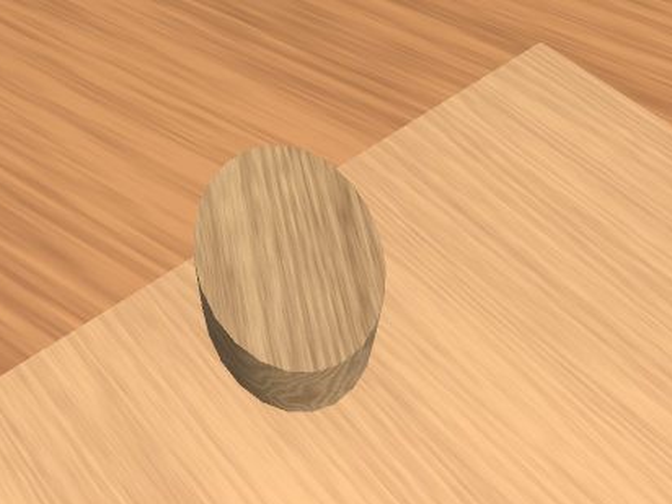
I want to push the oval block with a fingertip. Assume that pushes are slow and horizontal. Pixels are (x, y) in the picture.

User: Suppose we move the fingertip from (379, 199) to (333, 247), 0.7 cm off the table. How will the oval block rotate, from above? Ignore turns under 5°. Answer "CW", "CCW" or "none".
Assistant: none
